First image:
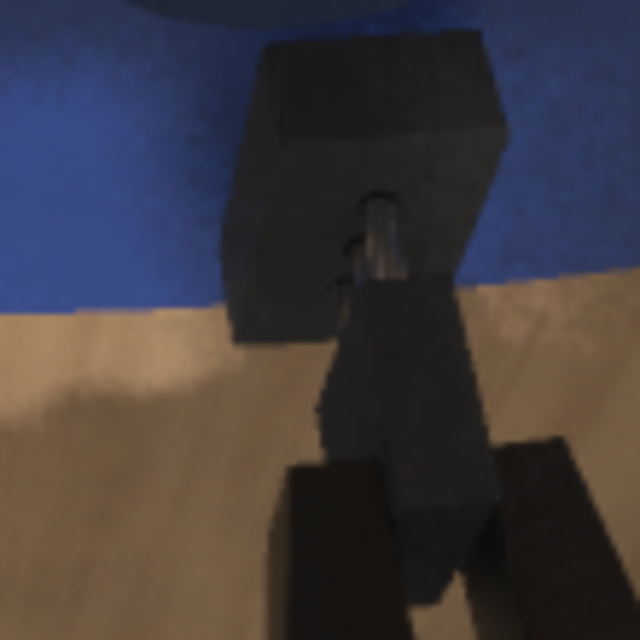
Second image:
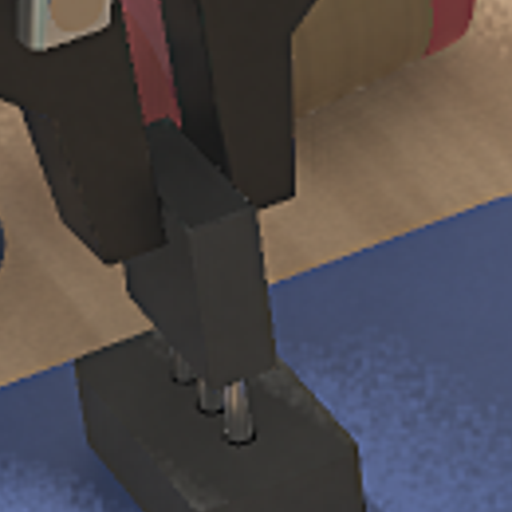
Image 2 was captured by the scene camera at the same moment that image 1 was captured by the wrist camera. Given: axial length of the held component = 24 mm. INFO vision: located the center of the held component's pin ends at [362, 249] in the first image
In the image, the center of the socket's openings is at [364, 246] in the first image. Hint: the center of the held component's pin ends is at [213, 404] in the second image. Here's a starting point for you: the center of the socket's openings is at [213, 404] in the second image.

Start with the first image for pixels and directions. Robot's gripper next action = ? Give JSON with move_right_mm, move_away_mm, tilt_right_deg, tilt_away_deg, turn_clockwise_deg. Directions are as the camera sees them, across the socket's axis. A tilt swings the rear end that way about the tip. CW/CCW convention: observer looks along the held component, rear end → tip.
{"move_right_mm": 0.2, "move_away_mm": -0.1, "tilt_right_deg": 0, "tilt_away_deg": 0, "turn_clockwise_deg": 0}
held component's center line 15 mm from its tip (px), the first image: [399, 439]
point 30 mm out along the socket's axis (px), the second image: [170, 109]
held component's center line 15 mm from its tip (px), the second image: [191, 260]
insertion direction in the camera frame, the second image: [0.04, 0.79, 0.61]
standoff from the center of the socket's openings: 0 mm
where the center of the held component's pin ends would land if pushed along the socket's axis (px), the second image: [213, 405]
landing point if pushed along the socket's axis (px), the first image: [361, 248]
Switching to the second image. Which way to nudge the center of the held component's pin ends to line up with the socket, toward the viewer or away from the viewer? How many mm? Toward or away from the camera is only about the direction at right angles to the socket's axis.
0 mm
